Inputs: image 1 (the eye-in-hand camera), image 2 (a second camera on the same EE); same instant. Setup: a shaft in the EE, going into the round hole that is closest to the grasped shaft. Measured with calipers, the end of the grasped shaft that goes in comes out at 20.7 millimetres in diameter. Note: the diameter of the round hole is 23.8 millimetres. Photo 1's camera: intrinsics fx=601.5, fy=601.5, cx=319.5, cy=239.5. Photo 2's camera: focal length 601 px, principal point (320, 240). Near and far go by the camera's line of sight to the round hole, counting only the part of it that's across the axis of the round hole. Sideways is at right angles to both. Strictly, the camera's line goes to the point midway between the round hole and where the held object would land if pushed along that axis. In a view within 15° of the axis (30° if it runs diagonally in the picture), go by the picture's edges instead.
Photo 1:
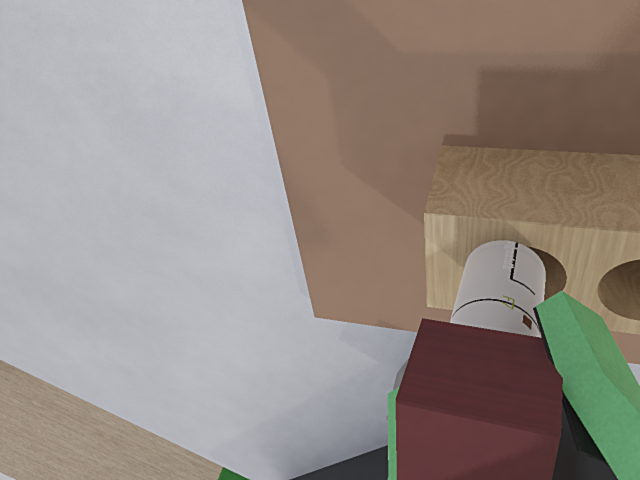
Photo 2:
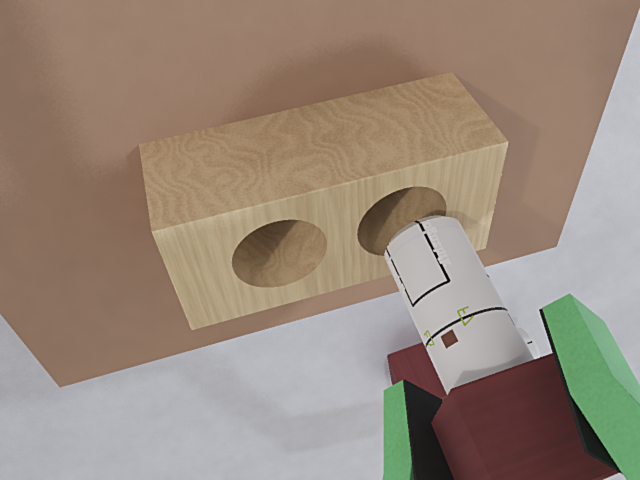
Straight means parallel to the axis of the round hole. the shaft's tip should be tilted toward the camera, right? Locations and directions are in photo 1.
yes

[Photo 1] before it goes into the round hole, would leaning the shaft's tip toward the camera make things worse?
no

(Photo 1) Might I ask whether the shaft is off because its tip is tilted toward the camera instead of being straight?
No

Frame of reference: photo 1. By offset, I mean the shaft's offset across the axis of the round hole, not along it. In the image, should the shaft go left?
No

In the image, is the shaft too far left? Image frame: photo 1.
Yes

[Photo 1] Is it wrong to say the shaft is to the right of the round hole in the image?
Yes

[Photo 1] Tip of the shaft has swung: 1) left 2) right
2

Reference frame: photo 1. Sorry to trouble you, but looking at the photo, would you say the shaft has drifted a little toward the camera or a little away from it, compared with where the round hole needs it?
toward

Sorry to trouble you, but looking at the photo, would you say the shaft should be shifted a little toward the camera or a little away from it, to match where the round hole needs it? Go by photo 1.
away

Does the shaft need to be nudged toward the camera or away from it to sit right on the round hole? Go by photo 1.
Away from it
